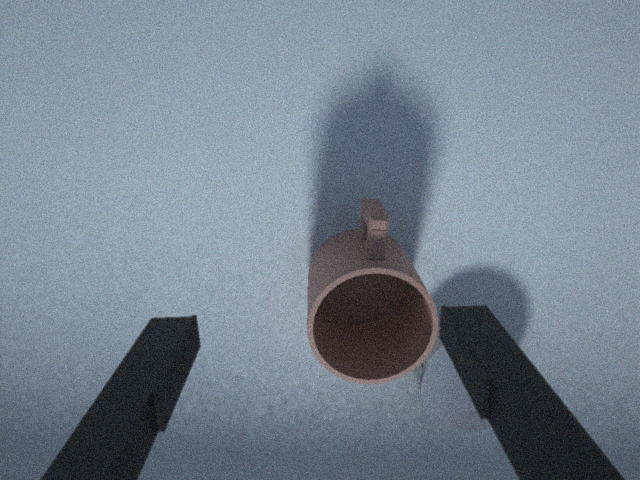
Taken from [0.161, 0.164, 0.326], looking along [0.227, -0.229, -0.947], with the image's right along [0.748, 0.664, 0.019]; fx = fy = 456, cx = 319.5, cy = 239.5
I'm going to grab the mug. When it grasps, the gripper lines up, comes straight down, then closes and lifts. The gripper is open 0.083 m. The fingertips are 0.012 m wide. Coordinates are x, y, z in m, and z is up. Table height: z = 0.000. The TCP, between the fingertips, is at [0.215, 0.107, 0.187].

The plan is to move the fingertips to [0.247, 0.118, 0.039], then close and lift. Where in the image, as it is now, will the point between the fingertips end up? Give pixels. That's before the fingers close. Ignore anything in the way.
[363, 231]

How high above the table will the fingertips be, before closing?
0.039 m

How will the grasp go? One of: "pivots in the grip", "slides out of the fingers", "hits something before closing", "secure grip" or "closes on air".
secure grip
